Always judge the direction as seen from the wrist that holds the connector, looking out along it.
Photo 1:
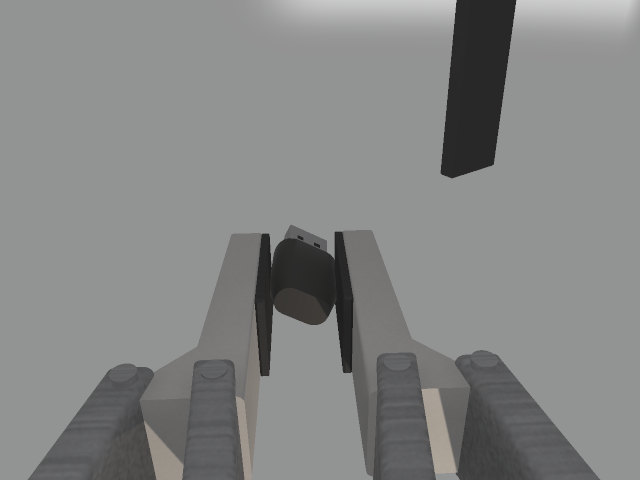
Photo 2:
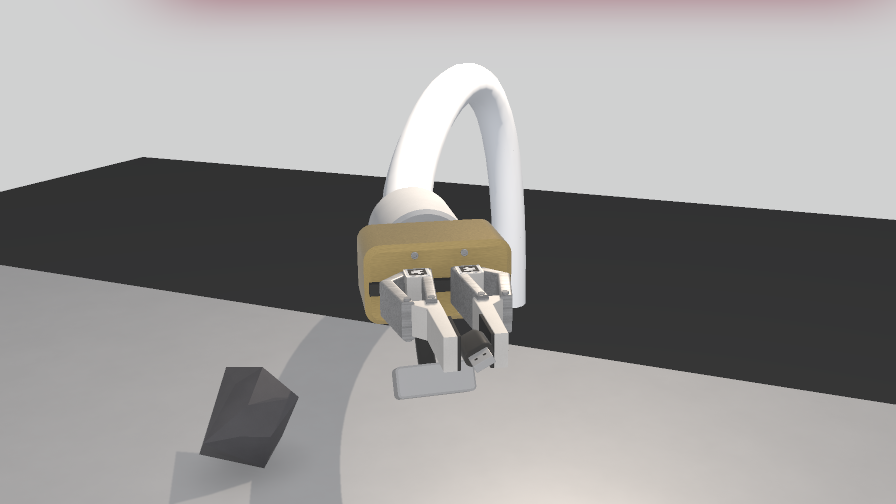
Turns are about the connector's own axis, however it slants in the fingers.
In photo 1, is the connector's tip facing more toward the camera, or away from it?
Away
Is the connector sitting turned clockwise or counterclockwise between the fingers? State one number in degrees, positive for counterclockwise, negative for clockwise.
-28
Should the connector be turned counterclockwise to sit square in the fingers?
Yes
